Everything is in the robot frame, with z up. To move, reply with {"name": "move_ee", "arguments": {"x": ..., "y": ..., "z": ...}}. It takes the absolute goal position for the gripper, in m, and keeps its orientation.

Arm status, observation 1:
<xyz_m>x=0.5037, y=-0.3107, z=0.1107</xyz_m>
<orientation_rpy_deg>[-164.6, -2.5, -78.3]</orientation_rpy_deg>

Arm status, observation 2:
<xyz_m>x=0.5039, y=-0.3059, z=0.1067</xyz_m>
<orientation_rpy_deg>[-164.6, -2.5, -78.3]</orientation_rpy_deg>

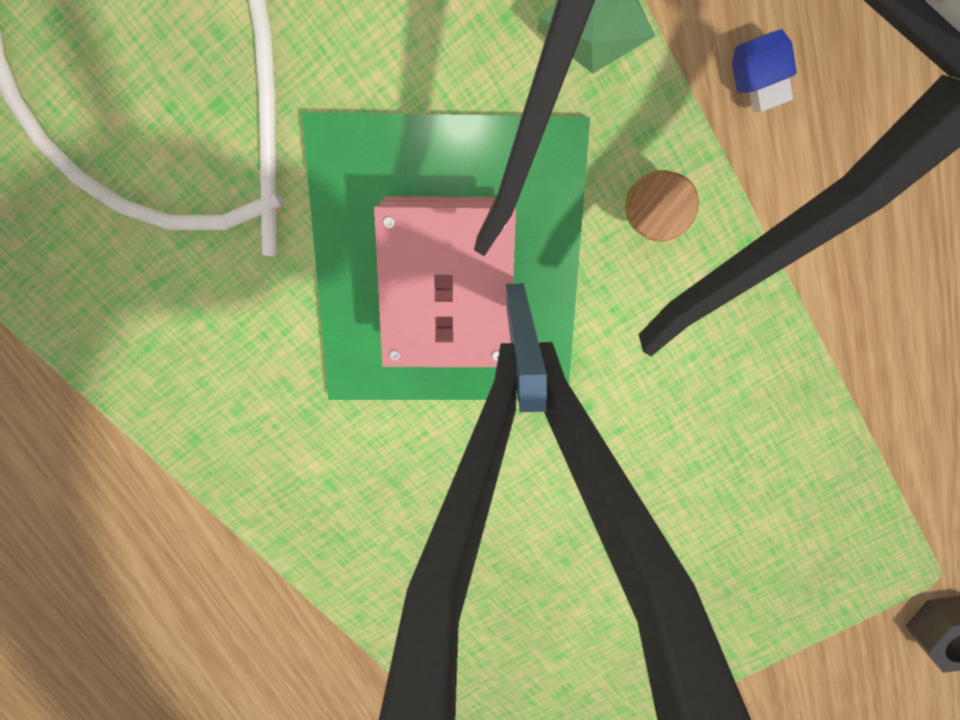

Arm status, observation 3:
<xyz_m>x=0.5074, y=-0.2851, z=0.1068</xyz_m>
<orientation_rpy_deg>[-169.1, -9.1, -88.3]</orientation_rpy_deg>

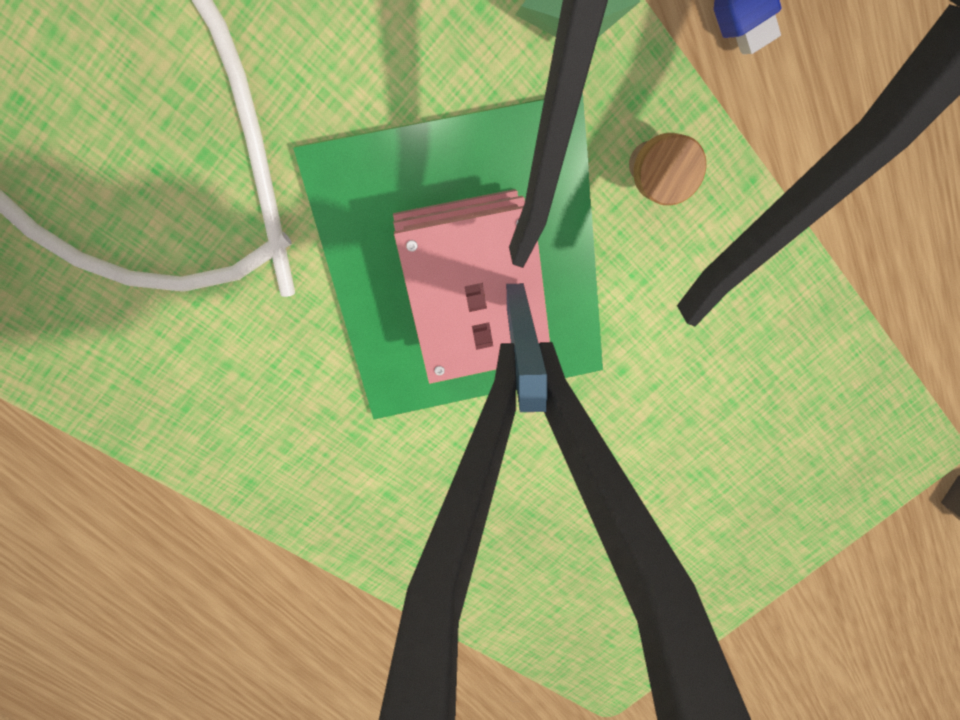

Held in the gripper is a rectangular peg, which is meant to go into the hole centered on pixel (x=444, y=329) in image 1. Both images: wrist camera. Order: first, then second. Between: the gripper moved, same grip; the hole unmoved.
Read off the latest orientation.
[-169.1, -9.1, -88.3]
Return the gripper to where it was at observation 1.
{"name": "move_ee", "arguments": {"x": 0.5037, "y": -0.3107, "z": 0.1107}}
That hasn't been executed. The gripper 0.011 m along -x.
{"name": "move_ee", "arguments": {"x": 0.4964, "y": -0.2851, "z": 0.1068}}
